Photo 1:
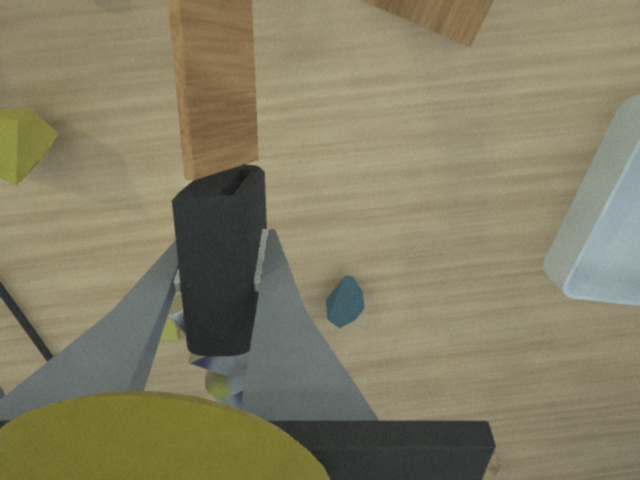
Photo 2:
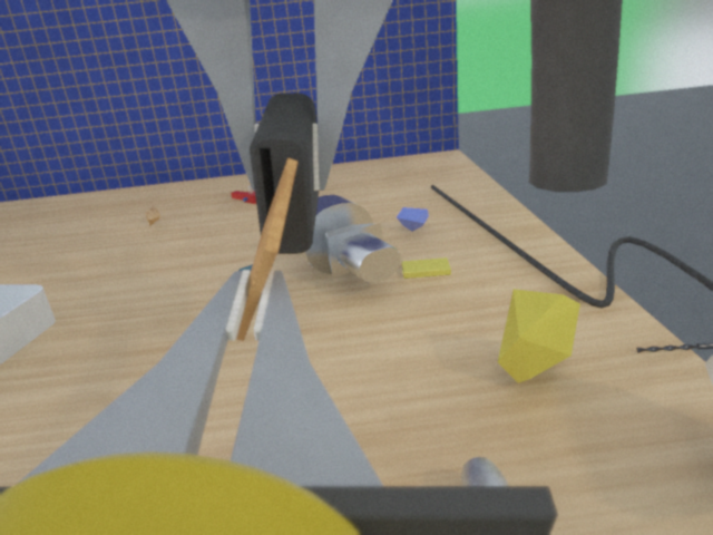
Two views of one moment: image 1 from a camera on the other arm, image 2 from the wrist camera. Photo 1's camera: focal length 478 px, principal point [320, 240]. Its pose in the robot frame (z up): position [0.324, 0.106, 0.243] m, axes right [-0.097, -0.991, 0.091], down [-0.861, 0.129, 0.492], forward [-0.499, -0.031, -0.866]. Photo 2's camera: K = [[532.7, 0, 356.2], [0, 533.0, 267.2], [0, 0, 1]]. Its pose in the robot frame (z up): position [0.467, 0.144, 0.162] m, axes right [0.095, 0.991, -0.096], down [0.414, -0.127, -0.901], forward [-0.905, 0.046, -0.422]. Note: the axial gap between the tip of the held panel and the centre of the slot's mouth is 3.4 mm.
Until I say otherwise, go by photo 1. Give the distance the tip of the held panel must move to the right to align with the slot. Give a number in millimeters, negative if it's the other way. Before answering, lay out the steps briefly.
Tip at [225, 168], slot at [236, 180]
Gap along the axis ≈ 3.4 mm
Pushed straight in, it lands at [226, 179]
Its miss has a component of 10.7 px to the left
Scale that way ≈ 3.32 px/mm
Offset = 10.7 / 3.32 = 3.2 mm
=> +3.2

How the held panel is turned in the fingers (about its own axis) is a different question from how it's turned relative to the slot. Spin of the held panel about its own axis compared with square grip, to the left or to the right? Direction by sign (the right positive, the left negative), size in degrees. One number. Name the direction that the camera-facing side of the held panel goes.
-22

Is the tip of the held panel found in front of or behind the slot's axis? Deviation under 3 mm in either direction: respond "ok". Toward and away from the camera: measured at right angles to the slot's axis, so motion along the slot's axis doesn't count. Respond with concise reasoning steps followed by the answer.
Photo 1: tip at [225, 168], slot at [236, 180]
Photo 2: tip at [278, 200], slot at [269, 192]
Let g be the gap along the axis, d the offset away from photo 1's camera, and s the offset to the right in photo 1
s ≈ -3.2 mm
In photo 1 it looks 3.7 mm out along the axis: 0.98 g + 0.21 d = 3.7
In photo 2 it looks 1.9 mm out along the axis: 0.48 g + 0.76 d + 0.44 s = 1.9
Solving: g = 3.3 mm, d = 2.3 mm
=> ok

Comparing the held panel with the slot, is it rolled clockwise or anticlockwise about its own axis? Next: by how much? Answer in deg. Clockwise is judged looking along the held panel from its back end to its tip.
Clockwise, 22 degrees

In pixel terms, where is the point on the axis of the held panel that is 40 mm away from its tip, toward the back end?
[216, 25]

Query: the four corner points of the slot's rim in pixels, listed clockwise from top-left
[239, 169], [251, 169], [233, 194], [218, 194]

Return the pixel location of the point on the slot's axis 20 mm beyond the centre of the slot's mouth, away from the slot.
[233, 112]

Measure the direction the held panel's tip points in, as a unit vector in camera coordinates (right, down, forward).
[0.00, 0.94, 0.33]

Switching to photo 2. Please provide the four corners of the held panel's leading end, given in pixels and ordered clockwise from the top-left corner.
[288, 157], [297, 161], [269, 238], [260, 235]

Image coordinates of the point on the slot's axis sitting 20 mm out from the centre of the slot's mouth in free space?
[261, 219]

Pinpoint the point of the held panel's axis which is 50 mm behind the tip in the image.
[258, 280]

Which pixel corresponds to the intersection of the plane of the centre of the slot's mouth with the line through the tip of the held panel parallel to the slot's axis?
[279, 196]
